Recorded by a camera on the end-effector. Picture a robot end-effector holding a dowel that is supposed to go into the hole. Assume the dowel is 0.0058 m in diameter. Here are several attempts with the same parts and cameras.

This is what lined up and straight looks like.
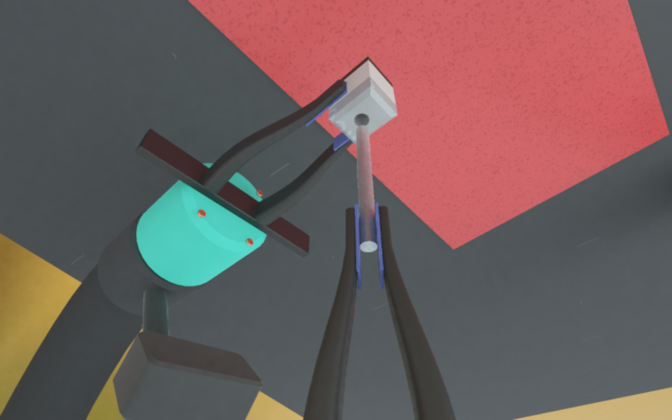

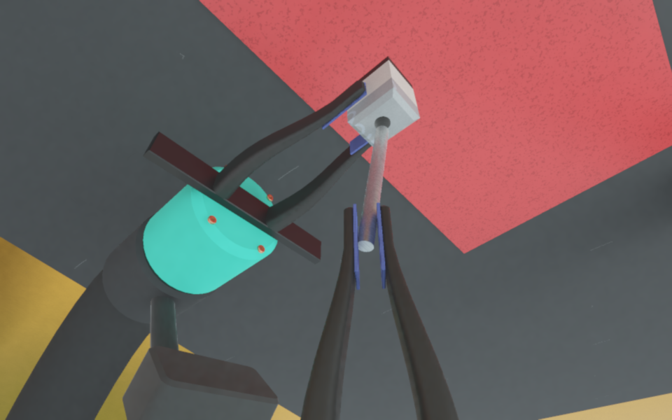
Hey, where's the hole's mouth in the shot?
(382, 123)

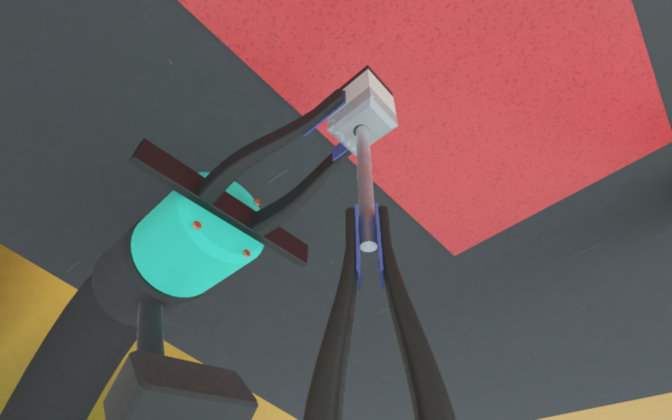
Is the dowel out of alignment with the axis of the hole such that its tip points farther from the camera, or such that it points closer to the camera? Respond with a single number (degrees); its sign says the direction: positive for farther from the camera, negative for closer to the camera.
0
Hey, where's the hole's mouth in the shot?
(361, 131)

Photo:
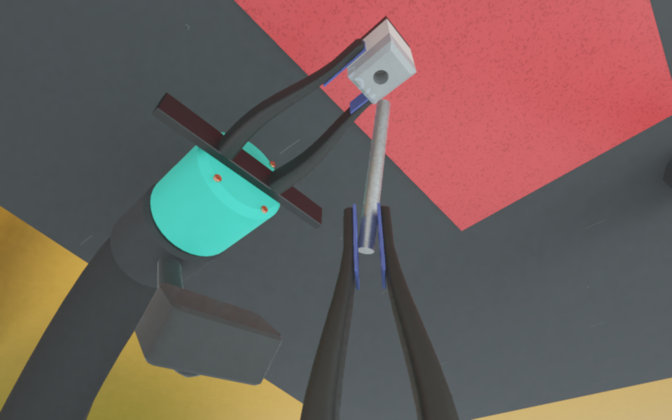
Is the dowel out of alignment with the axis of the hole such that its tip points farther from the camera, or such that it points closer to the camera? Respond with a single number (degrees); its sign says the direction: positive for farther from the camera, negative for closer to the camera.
-14
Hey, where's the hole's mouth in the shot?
(380, 77)

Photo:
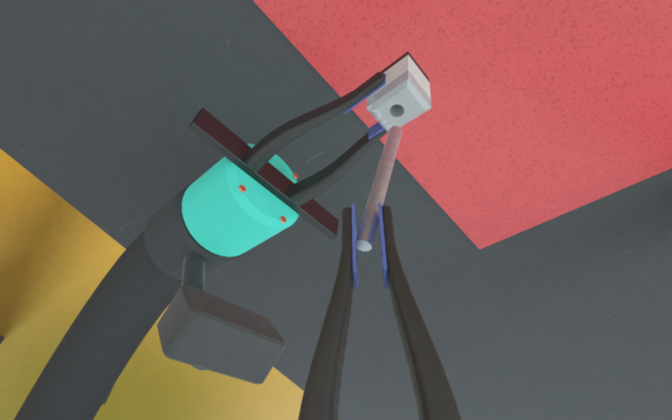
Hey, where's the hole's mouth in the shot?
(396, 110)

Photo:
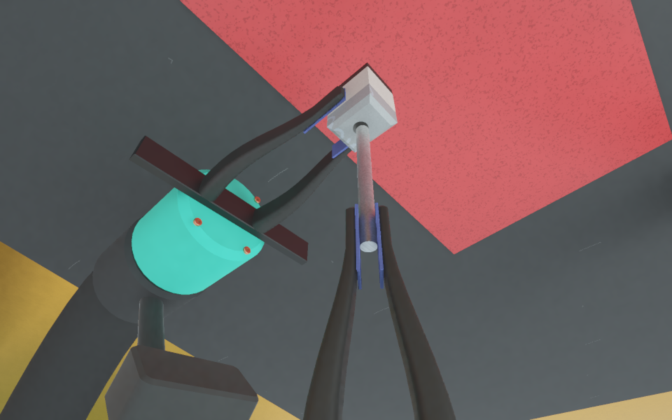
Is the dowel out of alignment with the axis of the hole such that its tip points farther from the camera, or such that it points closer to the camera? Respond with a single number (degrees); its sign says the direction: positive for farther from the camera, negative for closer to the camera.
0
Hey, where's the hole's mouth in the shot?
(360, 128)

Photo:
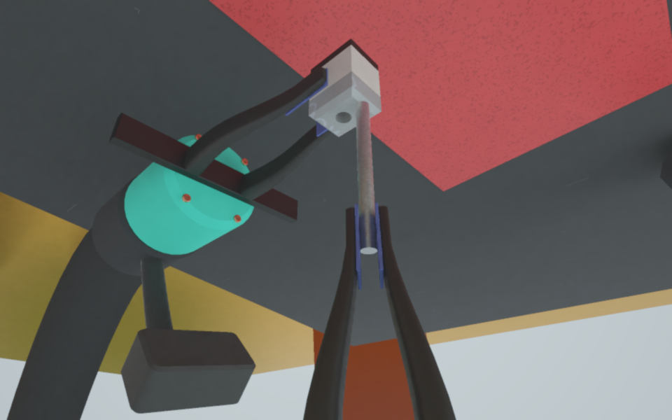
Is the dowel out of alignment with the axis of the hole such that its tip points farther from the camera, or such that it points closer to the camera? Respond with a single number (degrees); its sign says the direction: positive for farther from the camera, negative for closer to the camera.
0
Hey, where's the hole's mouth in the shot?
(343, 117)

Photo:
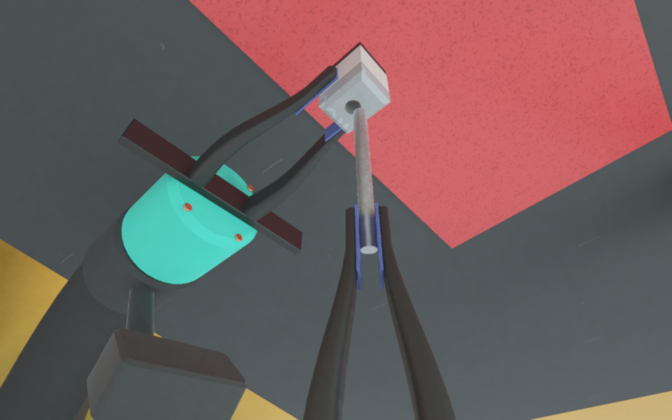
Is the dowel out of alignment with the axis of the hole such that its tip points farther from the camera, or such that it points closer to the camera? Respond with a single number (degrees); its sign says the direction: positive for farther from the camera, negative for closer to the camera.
-11
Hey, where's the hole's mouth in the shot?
(352, 107)
